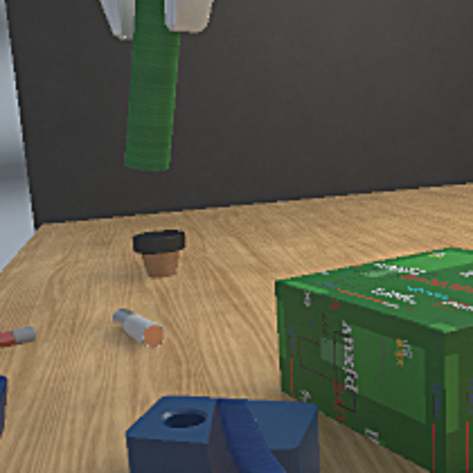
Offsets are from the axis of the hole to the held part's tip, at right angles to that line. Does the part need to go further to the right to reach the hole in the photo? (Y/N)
Y

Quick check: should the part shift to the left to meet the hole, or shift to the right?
It should shift to the right.

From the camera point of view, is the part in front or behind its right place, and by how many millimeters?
In front, 6.2 mm

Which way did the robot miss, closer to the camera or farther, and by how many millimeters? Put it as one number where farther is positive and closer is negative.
-6.2 mm

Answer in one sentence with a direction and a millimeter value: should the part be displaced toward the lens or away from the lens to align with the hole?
It should be displaced 6.2 mm away from the lens.

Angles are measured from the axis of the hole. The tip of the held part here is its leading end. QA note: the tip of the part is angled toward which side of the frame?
Left

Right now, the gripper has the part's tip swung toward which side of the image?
Left

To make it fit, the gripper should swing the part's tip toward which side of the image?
Right

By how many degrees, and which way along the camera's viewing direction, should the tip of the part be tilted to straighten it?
8° toward the camera
